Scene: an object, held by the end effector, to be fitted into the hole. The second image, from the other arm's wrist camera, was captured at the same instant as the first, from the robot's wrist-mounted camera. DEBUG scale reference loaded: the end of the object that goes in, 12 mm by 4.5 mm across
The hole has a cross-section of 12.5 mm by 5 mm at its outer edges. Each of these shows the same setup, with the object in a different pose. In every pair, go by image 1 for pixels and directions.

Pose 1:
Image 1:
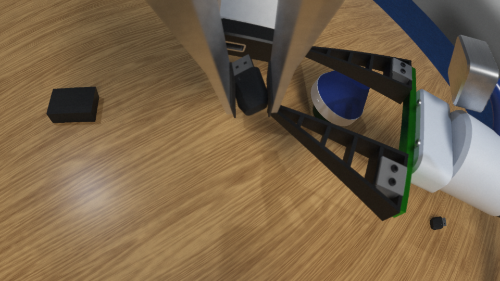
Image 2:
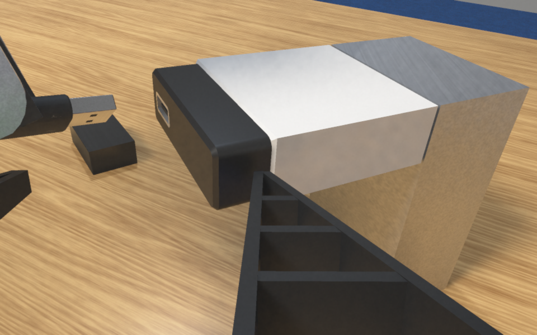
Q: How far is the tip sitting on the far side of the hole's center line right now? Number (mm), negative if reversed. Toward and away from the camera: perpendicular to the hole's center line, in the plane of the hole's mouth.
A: -3.4
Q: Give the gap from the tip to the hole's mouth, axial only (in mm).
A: 16.3 mm

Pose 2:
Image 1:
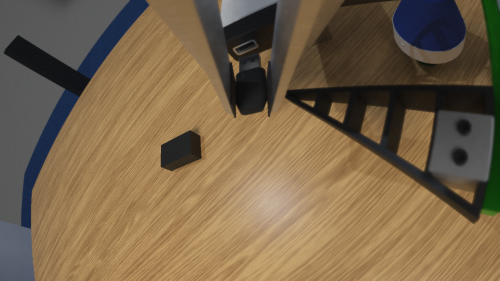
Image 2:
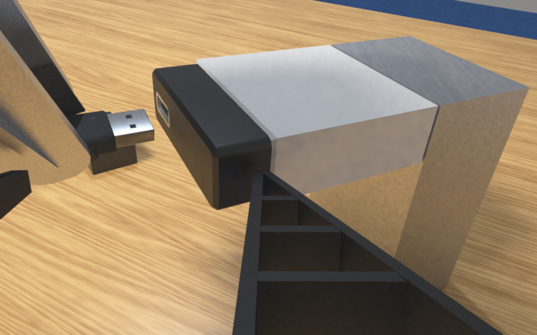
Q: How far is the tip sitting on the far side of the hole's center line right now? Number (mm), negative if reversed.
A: 3.9
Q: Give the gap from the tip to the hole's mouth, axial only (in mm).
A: 4.6 mm

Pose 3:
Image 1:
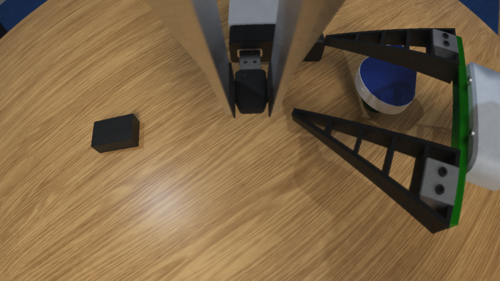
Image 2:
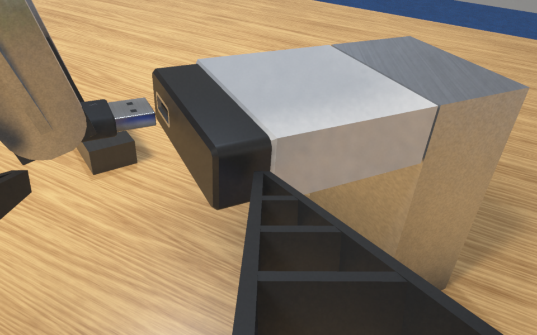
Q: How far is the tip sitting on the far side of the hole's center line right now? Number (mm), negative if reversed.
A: 0.0
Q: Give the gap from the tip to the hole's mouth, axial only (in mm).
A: 3.7 mm
